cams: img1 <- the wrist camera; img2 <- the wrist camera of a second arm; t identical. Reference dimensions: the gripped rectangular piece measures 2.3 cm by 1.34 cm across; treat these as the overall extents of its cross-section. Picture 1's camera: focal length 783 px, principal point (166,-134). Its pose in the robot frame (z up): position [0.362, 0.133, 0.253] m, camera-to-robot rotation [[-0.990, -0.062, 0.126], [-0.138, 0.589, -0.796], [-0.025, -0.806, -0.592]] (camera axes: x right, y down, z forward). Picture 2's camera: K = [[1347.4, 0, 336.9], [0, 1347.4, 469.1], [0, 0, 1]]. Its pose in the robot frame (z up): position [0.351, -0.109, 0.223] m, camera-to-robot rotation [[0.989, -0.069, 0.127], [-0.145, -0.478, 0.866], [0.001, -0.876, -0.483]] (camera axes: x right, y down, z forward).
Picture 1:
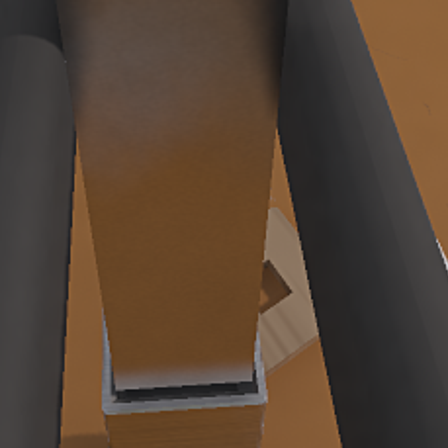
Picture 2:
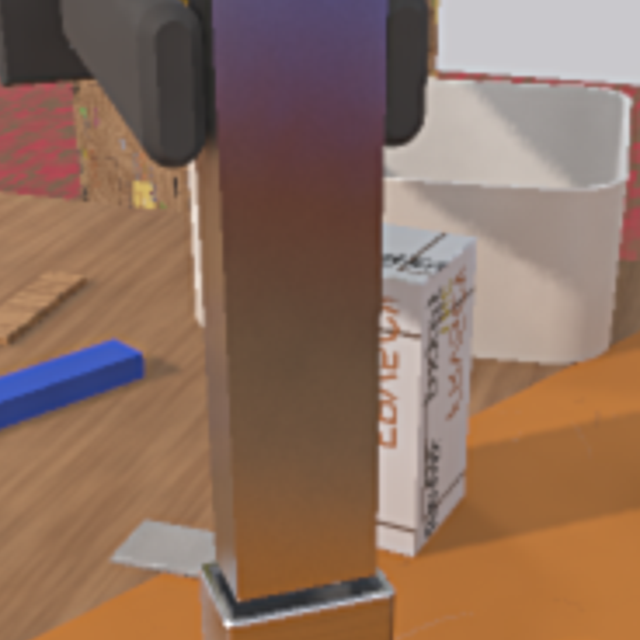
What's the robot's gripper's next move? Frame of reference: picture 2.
It's lined up and straight, so guide it straight in.
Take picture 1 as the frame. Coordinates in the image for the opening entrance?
(181,348)
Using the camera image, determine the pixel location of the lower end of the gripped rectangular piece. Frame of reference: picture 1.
(181,345)
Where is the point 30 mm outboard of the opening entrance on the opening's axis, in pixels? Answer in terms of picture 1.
(178,262)
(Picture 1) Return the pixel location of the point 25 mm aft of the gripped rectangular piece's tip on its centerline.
(179,275)
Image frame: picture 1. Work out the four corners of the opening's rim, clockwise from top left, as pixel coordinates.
(116,312), (241,304), (252,387), (116,396)
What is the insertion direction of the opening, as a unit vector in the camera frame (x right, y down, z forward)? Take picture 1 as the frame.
[0.03, 0.81, 0.59]
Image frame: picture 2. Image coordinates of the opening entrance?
(295,577)
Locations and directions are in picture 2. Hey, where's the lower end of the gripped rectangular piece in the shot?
(295,572)
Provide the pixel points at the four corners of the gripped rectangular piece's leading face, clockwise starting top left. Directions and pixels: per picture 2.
(224,566), (344,543), (367,578), (243,602)
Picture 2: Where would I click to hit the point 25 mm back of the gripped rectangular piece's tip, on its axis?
(293,434)
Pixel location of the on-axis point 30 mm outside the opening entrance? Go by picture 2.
(292,411)
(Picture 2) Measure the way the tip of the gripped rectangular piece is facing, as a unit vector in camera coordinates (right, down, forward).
[0.00, 0.88, 0.48]
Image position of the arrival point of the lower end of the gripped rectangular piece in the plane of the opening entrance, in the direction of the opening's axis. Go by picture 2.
(295,577)
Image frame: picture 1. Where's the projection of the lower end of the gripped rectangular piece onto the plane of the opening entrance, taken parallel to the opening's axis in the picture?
(181,348)
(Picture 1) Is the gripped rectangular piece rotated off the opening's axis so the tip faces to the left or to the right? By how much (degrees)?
0.0°
